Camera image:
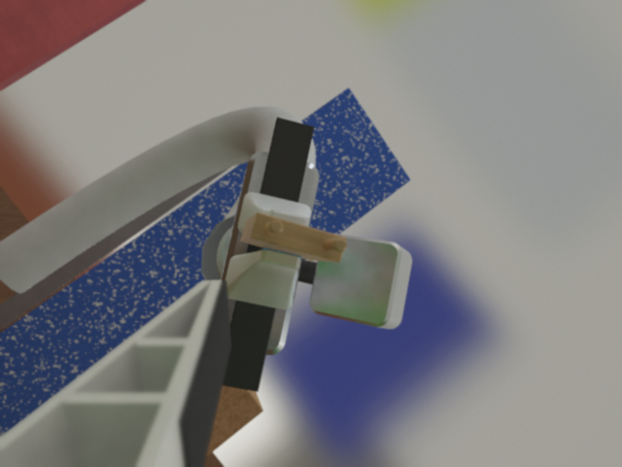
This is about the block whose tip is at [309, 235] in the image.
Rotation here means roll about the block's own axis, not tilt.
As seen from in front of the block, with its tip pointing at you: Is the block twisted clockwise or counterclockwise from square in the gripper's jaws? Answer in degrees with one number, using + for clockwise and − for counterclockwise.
3
